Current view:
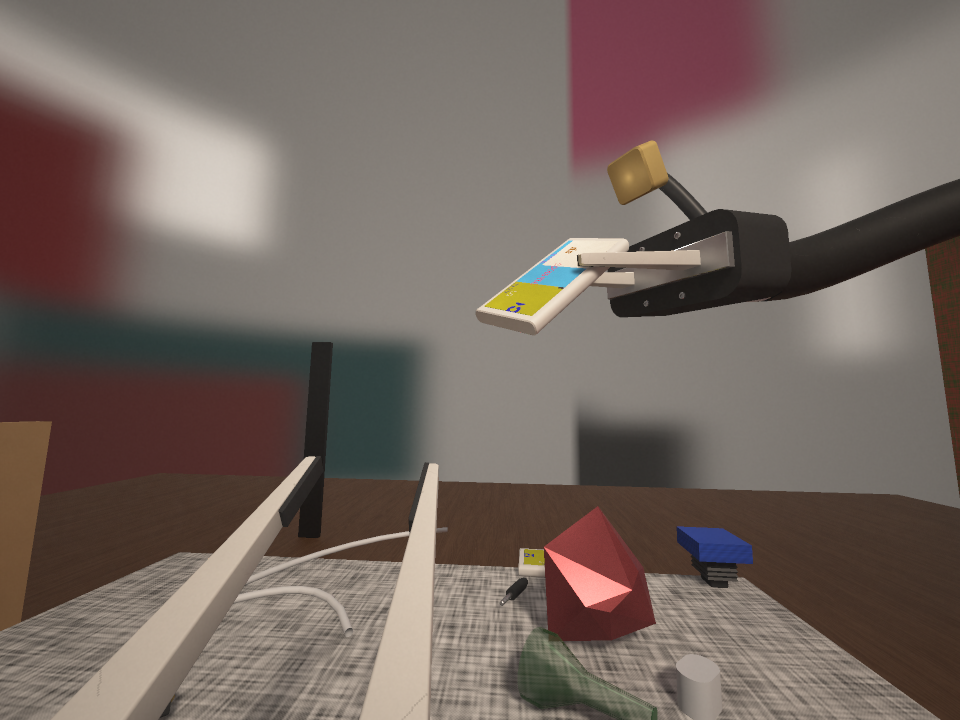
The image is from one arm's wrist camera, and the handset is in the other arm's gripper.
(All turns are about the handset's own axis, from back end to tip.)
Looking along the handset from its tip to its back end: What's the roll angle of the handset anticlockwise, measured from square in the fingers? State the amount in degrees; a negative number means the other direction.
-26
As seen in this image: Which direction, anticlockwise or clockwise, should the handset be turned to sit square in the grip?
anticlockwise
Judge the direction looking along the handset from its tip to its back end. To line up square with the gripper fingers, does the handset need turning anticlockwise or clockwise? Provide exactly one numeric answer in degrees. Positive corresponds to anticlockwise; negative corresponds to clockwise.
26
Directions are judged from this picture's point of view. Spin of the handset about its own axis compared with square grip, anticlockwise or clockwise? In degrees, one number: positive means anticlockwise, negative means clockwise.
-26
